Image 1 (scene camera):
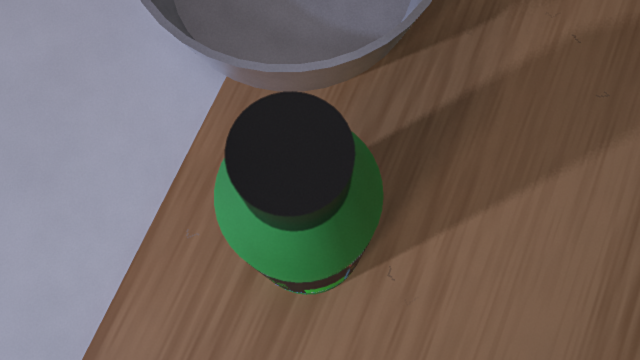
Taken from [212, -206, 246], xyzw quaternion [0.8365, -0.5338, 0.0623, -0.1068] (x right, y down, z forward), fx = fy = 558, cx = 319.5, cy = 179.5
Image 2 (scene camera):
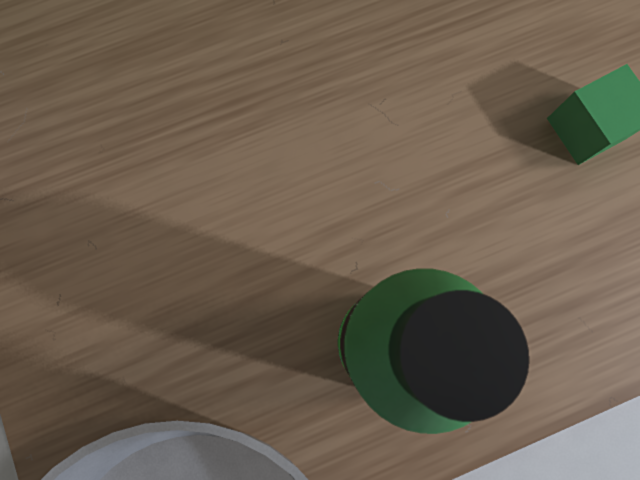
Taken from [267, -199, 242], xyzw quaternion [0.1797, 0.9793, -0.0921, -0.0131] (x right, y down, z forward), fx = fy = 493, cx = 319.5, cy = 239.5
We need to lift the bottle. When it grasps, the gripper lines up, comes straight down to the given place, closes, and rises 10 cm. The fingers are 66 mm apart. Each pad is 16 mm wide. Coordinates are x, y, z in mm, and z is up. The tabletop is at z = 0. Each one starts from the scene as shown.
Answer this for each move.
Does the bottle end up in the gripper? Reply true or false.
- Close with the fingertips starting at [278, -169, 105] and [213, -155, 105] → false
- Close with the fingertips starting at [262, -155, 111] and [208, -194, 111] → true
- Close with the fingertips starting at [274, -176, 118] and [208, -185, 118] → true
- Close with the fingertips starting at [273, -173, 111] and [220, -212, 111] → true
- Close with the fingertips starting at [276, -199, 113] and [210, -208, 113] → false
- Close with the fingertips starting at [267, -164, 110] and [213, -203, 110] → true
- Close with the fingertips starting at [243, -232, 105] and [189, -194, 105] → false
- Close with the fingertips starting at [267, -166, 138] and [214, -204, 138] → false
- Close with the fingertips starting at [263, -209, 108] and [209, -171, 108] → true
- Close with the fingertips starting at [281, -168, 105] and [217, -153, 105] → false
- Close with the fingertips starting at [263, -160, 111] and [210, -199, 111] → true
